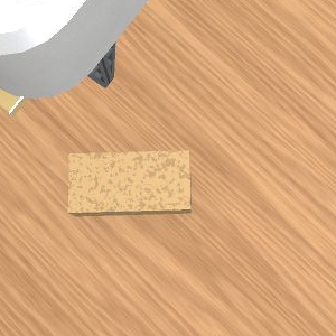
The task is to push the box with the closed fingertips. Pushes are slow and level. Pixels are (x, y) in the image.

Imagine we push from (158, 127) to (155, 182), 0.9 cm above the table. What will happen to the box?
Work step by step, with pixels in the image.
In the image, it goes mostly down.
The center of mass is at (131, 184).
The push's line passes right of the center of mass.
Pushing down, right of the center of mass, turns it clockwise.
Answer: It slides, and turns clockwise by about 25° (seen from above).
